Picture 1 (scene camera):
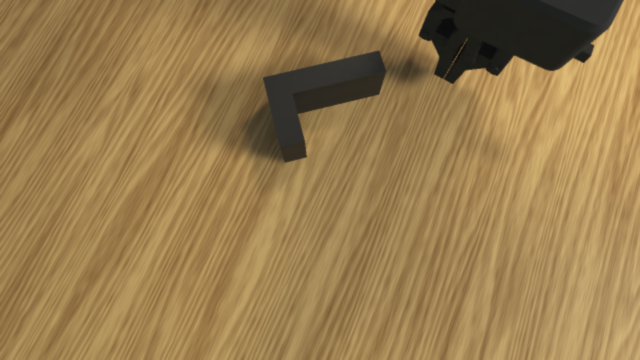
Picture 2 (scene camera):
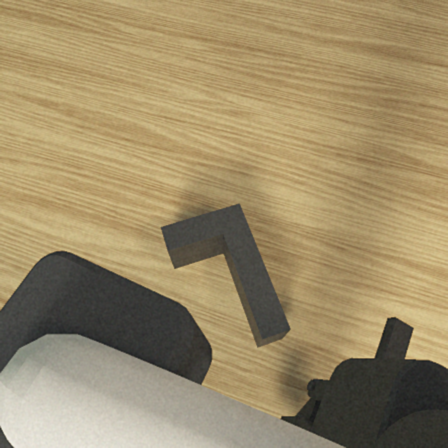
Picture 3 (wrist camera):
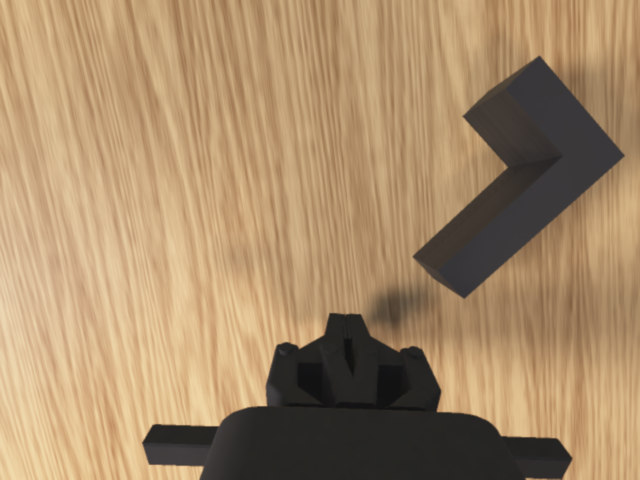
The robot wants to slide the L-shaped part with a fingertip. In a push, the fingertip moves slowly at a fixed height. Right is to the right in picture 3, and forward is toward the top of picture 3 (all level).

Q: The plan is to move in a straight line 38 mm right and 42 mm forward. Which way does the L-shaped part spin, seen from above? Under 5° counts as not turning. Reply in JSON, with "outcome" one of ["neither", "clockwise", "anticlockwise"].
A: {"outcome": "neither"}

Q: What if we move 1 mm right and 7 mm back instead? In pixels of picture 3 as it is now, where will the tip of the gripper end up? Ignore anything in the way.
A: [345, 353]

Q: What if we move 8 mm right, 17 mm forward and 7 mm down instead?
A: [360, 294]

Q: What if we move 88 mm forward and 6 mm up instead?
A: [347, 118]

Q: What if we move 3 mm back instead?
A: [343, 342]
